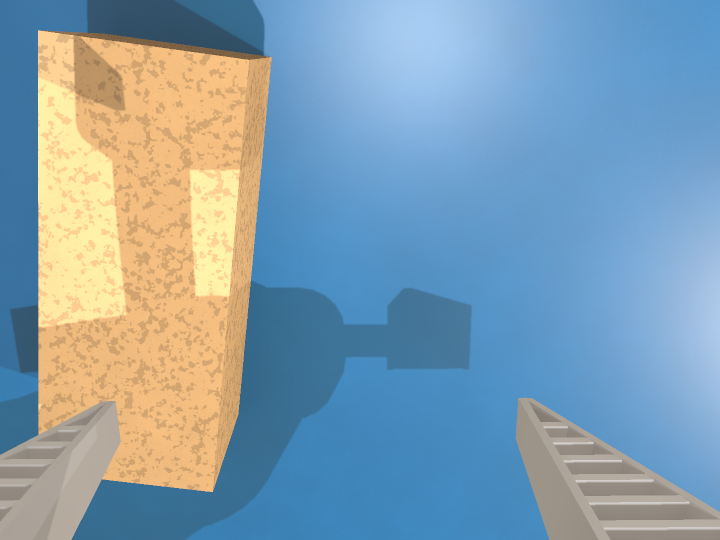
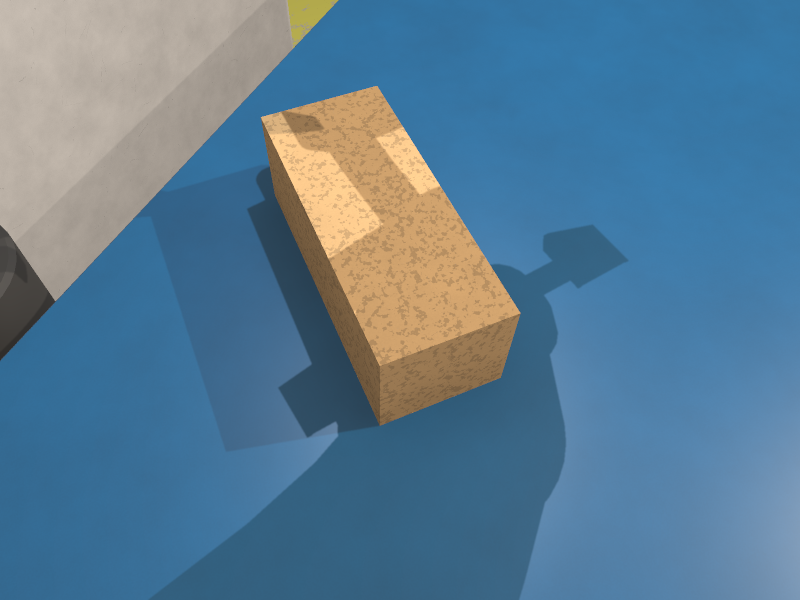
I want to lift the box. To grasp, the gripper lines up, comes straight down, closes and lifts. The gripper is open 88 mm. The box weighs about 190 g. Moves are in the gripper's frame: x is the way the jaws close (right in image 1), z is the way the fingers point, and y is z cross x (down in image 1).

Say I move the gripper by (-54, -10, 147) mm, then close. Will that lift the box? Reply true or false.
false

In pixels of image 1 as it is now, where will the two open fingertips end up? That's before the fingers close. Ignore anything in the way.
(101, 221) and (313, 220)

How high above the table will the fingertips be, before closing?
25 mm

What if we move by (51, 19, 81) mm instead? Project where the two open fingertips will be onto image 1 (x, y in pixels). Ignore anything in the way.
(354, 349) and (615, 347)

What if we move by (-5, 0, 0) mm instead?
(96, 421) and (495, 418)

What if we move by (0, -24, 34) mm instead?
(150, 271) and (494, 268)
